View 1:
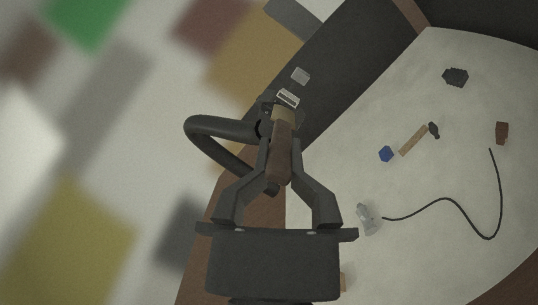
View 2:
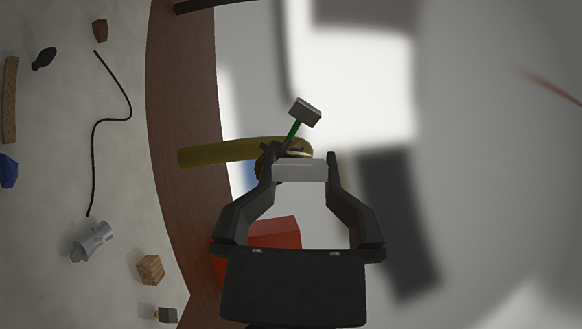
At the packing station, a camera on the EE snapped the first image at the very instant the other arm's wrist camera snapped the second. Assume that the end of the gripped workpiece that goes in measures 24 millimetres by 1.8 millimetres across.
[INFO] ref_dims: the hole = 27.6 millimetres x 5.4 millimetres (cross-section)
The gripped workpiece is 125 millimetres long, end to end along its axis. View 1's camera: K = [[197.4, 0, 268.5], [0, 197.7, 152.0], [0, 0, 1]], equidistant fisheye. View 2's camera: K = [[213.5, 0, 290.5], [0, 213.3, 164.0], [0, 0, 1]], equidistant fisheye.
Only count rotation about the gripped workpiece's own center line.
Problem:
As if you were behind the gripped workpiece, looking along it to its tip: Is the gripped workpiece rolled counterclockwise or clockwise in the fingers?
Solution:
Clockwise
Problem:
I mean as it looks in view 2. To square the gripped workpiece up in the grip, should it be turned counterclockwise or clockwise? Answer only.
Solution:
Clockwise
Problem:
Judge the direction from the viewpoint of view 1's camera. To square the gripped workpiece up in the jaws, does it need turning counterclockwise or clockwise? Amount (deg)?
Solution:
Counterclockwise, 25°
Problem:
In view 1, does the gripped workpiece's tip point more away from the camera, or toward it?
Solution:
Away
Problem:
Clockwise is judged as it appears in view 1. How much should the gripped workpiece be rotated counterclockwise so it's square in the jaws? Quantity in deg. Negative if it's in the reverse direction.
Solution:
25
